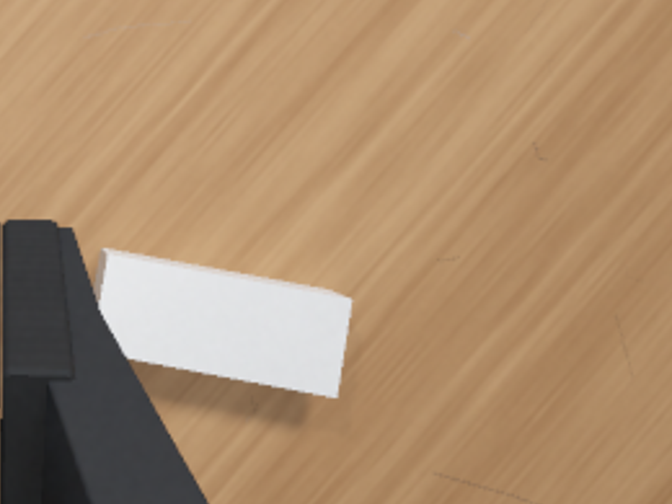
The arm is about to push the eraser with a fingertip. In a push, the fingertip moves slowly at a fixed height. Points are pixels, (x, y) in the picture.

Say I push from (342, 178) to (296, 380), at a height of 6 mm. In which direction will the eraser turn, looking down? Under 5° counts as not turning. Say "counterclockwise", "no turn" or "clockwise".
clockwise
